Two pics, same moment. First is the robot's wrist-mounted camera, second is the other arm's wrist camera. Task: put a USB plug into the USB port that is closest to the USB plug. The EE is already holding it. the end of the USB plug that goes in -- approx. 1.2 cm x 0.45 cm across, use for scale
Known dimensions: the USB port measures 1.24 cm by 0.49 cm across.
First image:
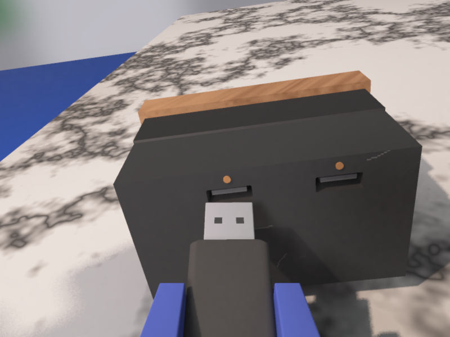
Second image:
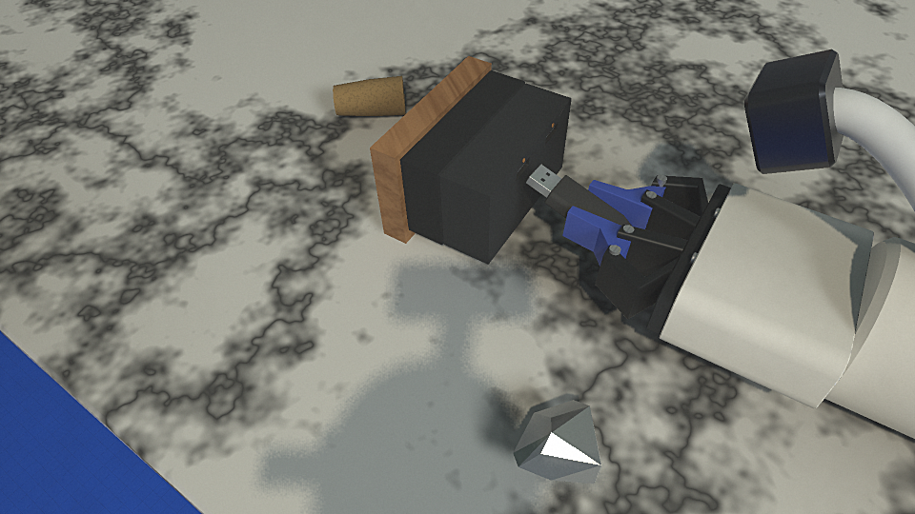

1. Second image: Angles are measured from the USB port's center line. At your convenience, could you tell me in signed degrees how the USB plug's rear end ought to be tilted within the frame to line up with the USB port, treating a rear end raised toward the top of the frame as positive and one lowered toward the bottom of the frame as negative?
+14°
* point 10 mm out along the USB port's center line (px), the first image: [229, 217]
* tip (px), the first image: [229, 207]
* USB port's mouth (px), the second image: [522, 168]
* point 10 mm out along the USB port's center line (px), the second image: [542, 176]
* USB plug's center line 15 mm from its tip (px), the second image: [560, 192]
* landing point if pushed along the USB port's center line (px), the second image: [522, 169]
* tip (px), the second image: [533, 173]
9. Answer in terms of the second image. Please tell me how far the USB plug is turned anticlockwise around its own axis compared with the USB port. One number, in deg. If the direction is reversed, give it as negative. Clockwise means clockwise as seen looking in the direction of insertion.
-8
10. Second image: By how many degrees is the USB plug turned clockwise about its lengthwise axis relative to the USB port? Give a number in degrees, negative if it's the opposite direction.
8
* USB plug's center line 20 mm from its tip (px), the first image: [229, 279]
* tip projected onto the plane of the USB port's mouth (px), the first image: [229, 195]
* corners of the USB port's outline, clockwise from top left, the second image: [529, 157], [528, 165], [516, 180], [516, 172]
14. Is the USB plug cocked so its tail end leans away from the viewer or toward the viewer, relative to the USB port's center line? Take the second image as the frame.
away
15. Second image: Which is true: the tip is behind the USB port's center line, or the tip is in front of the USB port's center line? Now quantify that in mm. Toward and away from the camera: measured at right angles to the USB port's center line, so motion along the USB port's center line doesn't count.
in front, 0.1 mm
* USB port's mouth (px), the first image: [229, 195]
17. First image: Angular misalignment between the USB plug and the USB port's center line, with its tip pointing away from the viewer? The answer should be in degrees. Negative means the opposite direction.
-18
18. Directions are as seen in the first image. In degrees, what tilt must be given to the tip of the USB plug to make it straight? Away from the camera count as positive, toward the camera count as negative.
+18°
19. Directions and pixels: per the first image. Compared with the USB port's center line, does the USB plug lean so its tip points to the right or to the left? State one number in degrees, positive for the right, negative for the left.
0
